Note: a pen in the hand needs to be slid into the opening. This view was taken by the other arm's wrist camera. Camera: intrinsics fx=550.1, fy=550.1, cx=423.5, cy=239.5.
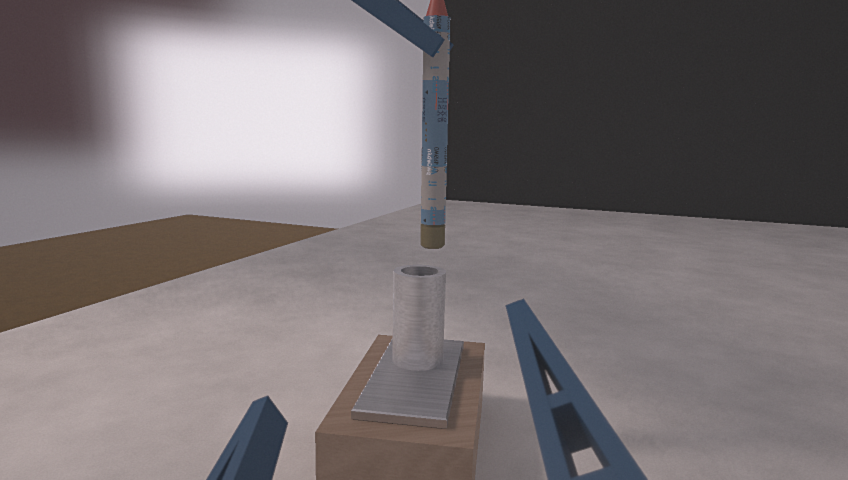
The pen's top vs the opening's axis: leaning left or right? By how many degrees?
left, 1°
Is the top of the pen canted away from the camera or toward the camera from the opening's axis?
toward
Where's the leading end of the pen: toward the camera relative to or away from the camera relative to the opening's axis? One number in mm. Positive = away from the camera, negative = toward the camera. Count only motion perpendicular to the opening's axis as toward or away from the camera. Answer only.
-8.3
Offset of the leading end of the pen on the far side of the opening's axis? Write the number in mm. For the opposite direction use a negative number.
-8.3
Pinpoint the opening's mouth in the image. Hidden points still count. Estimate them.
[419, 270]
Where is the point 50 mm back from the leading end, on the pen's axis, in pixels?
[434, 126]
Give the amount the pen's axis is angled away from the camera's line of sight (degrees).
76°
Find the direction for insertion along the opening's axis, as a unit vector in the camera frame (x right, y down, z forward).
[-0.02, 0.98, 0.19]
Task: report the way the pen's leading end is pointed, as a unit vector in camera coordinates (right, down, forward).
[-0.01, 0.97, 0.23]
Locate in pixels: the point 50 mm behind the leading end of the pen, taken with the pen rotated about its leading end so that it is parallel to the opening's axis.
[435, 126]
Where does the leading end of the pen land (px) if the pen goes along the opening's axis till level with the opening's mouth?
[431, 276]
